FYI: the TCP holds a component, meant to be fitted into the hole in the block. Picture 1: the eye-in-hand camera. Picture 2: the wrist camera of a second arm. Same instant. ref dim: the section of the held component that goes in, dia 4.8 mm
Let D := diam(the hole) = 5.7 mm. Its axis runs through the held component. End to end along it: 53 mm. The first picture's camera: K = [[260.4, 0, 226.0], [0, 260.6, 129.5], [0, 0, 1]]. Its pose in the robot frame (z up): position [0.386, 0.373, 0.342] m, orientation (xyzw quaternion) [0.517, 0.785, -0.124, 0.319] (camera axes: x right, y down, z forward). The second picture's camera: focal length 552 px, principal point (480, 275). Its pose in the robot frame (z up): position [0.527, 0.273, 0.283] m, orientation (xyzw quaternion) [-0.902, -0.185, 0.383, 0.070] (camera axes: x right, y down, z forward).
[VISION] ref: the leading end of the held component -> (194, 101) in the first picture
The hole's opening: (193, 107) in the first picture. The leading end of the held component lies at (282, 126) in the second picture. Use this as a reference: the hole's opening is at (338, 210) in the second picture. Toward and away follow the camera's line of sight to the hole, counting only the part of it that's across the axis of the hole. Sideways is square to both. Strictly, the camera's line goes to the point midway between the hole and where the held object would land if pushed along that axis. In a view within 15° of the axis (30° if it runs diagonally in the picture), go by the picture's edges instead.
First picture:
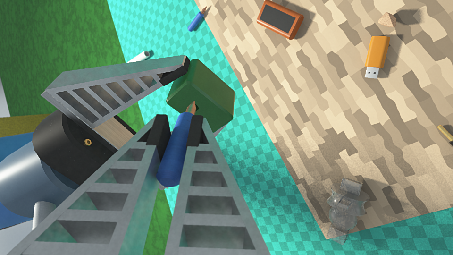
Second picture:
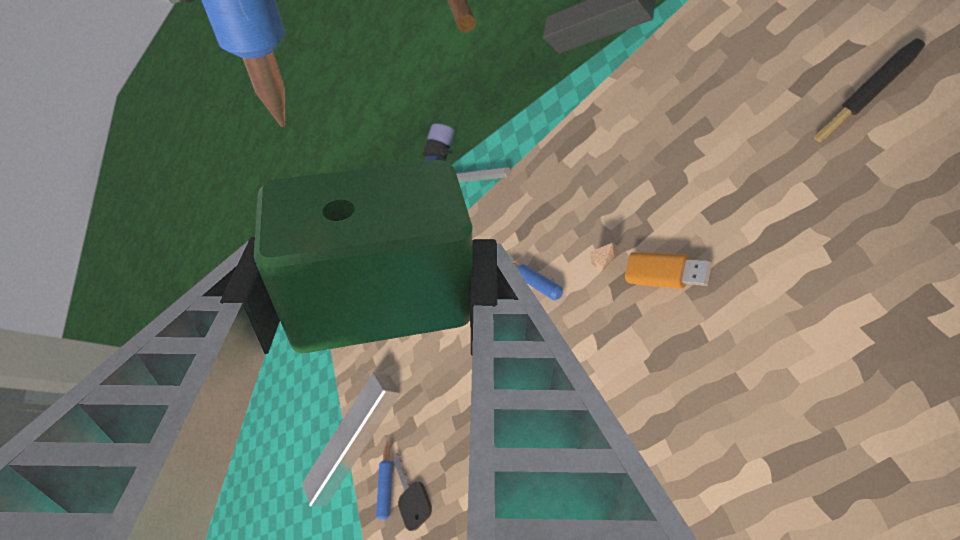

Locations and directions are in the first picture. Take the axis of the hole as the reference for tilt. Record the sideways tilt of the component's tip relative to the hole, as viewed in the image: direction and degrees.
Right, 2°
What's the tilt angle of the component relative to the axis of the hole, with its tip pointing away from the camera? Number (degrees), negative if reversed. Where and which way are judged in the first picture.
2
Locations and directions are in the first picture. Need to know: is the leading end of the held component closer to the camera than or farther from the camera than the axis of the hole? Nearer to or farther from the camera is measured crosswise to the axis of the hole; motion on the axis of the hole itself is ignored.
closer
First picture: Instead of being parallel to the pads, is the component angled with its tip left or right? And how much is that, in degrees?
right, 4°
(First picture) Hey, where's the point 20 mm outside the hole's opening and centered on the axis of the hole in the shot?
(187, 131)
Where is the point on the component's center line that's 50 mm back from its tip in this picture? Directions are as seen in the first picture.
(169, 177)
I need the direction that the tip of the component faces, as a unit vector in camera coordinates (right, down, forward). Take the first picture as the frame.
[0.10, -0.66, 0.74]
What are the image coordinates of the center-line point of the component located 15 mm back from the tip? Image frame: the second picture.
(253, 42)
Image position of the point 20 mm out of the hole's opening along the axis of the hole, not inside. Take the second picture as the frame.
(315, 110)
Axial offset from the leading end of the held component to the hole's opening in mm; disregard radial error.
10.8 mm
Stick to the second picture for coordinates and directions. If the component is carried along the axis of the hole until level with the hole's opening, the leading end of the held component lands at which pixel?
(297, 175)
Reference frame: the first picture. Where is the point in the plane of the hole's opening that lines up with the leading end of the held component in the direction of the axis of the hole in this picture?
(197, 89)
